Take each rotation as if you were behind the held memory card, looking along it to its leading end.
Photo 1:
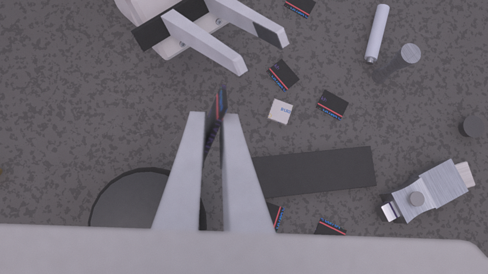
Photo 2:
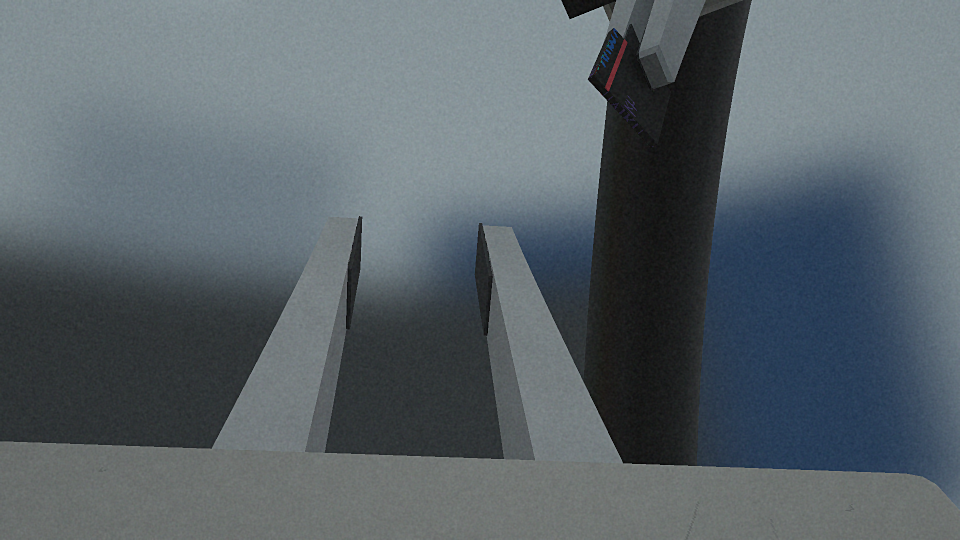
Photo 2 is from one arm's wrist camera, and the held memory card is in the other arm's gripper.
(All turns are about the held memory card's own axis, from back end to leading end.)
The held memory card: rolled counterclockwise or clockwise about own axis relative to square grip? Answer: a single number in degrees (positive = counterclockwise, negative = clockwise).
-18.9
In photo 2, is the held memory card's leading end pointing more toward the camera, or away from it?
toward
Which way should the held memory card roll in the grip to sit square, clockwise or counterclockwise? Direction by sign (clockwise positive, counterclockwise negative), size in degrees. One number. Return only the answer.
-18.9
